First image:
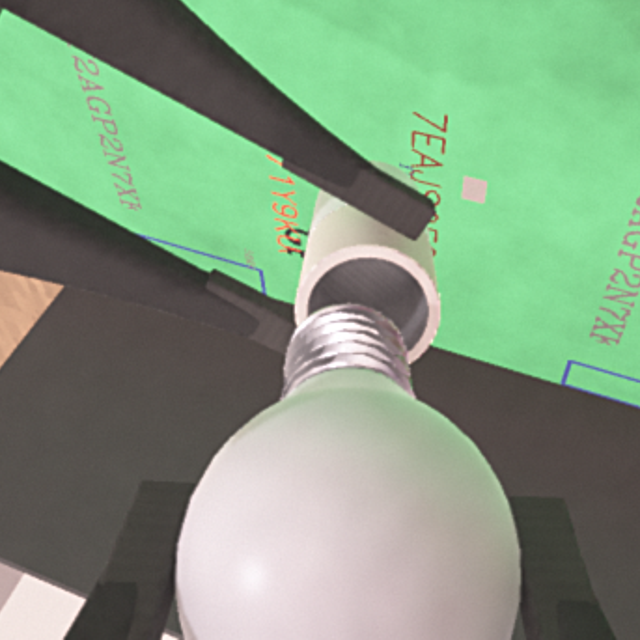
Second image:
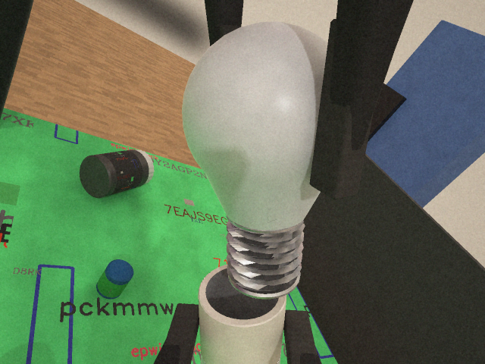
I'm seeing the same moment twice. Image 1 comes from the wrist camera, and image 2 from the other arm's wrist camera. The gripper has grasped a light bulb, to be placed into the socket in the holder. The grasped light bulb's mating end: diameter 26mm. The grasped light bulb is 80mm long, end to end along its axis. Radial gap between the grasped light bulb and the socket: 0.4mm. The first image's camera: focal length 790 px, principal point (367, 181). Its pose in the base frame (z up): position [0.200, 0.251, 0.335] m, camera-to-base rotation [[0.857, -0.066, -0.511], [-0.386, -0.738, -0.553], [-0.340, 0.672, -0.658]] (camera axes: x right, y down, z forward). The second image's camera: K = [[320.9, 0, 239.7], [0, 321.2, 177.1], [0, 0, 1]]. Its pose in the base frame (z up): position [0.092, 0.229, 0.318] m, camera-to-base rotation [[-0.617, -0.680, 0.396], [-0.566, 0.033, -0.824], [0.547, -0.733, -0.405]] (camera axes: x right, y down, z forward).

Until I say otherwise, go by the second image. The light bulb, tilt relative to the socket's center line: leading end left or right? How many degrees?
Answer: Right, 1.4°
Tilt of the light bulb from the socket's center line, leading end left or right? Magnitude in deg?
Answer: Right, 1.4°
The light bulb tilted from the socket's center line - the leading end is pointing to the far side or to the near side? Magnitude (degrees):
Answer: Near side, 1.8°
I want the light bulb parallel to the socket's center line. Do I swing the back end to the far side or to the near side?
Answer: Near side
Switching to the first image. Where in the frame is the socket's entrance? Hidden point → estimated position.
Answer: (367, 312)
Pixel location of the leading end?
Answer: (347, 354)
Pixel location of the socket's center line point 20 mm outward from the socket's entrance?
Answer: (366, 362)
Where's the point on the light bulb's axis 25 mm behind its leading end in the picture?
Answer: (347, 427)
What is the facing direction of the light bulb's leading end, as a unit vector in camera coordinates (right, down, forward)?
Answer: [-0.03, -0.32, 0.95]
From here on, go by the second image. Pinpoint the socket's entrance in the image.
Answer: (242, 290)
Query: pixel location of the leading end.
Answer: (263, 275)
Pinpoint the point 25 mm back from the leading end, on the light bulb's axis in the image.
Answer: (265, 212)
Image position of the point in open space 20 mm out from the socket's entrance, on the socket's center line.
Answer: (243, 244)
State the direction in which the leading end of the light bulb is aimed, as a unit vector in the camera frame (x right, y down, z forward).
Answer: [0.00, 0.93, 0.37]
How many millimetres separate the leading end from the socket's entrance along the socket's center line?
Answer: 7.6 mm
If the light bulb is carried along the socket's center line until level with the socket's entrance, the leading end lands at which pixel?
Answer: (262, 291)
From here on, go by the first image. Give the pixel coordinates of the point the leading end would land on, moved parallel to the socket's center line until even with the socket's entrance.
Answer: (348, 336)
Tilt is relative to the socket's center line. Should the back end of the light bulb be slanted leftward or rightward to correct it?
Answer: It should be slanted leftward.
